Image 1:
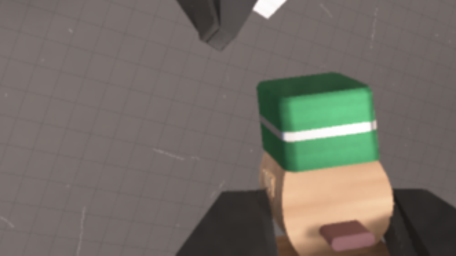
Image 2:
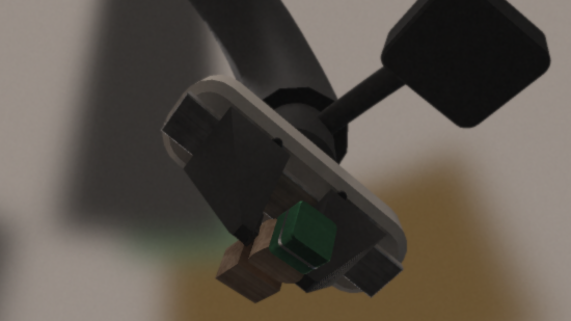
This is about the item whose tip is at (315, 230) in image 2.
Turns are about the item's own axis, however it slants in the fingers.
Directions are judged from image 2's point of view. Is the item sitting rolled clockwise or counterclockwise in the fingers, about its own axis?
Counterclockwise
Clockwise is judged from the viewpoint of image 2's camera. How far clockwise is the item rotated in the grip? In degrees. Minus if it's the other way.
-9
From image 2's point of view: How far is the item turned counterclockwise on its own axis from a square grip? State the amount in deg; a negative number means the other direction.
9
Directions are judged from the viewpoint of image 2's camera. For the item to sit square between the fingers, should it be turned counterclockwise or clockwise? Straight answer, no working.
Clockwise
